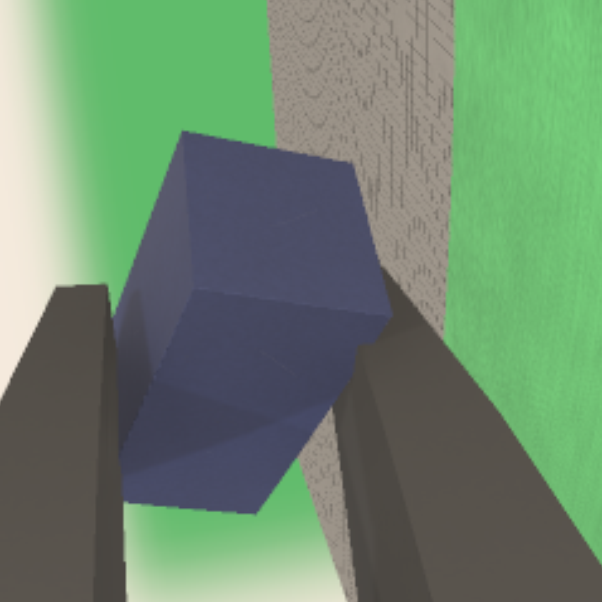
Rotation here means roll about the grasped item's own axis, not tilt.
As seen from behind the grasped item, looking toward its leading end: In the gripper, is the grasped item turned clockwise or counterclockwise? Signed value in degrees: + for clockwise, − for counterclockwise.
18

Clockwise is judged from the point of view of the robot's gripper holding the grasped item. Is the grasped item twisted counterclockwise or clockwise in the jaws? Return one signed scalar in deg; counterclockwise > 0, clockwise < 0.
-18

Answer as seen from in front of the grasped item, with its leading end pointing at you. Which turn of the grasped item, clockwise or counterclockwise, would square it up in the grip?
Clockwise

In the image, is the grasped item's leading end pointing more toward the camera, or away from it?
Away

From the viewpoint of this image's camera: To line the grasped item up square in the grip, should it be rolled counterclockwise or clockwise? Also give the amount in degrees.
18° counterclockwise
